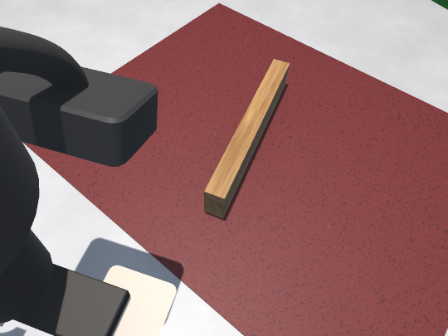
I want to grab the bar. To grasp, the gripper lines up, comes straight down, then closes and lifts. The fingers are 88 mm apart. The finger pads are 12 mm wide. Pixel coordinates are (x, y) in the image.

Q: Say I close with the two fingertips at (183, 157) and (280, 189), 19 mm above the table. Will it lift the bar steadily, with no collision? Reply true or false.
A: true
